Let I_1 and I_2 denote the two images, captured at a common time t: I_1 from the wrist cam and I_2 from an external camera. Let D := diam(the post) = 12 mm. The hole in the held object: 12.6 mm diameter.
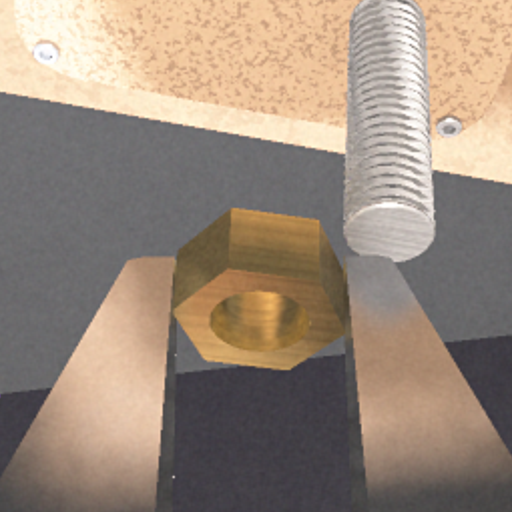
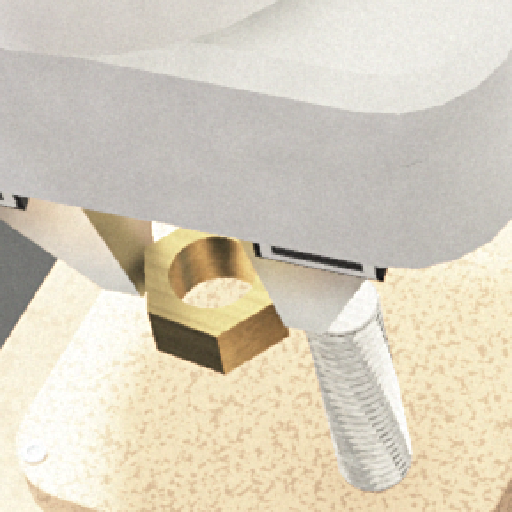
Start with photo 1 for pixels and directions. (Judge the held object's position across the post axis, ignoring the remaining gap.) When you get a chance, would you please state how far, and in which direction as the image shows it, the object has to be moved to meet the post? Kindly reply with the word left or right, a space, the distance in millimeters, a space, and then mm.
right 16.3 mm

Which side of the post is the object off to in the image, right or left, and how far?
Left, 16.3 mm

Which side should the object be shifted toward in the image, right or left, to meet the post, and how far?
Right, 16.3 mm

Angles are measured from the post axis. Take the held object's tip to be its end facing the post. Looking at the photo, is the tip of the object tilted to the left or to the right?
To the left.

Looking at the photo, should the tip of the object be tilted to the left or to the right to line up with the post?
To the right.

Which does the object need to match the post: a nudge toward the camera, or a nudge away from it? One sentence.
It needs a nudge toward the camera.
